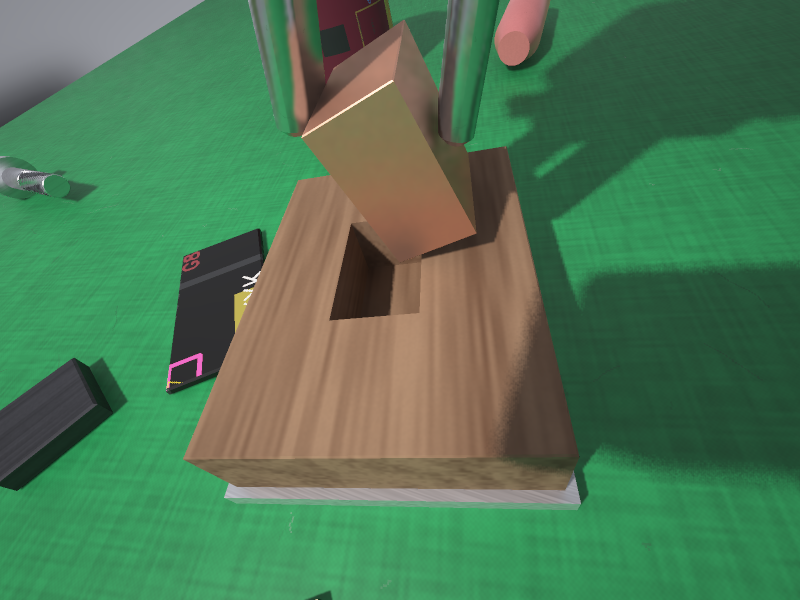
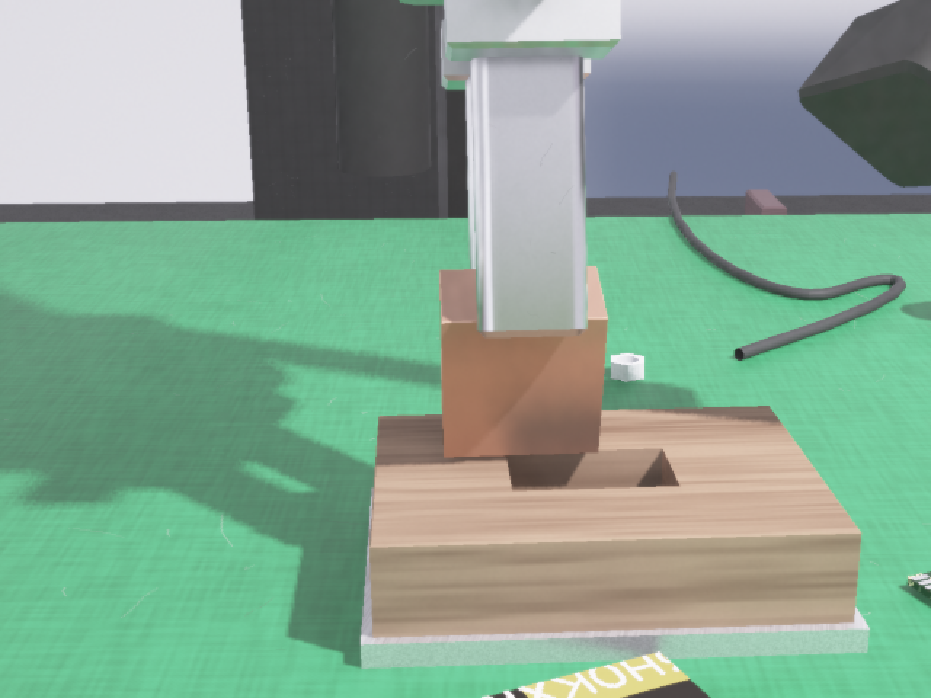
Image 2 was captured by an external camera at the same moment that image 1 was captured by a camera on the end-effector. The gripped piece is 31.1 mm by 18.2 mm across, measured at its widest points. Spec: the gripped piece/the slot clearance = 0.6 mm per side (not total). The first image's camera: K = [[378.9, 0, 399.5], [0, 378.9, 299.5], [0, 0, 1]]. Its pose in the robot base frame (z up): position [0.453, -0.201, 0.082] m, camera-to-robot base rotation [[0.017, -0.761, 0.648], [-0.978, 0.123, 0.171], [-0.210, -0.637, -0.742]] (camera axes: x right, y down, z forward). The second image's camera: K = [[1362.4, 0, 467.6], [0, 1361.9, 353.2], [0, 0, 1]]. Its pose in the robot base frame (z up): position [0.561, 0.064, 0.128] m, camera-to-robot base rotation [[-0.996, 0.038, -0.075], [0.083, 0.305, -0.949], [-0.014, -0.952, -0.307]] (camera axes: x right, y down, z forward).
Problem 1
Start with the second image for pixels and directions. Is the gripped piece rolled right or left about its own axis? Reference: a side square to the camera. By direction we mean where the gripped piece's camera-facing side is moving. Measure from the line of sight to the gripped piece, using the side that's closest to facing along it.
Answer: right

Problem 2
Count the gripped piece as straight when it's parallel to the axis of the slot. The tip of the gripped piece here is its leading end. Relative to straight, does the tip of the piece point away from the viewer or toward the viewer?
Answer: away

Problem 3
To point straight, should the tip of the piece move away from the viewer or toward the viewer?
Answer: toward

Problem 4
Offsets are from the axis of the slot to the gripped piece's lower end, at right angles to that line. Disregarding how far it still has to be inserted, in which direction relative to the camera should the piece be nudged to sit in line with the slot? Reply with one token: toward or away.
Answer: toward

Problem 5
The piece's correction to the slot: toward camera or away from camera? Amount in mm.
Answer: Toward camera, 12.3 mm.

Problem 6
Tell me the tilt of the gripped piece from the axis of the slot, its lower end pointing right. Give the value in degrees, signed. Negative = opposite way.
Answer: -2
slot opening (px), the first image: (380, 261)
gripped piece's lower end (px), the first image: (436, 205)
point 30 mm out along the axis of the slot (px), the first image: (337, 139)
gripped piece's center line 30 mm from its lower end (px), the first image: (366, 88)
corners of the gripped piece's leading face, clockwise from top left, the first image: (407, 184), (468, 155), (477, 234), (400, 263)
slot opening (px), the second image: (590, 468)
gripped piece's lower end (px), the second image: (518, 427)
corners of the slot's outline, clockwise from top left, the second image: (505, 452), (662, 448), (680, 486), (512, 490)
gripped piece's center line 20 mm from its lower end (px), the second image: (519, 348)
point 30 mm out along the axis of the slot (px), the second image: (592, 323)
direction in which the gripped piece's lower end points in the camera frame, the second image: [0.00, 0.81, 0.59]
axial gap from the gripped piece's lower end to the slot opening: 3.9 mm
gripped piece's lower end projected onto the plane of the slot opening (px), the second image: (518, 444)
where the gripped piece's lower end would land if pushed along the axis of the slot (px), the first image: (438, 218)

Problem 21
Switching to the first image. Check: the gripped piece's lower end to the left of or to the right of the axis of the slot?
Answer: right

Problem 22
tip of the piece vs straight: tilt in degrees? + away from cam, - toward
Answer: -4°
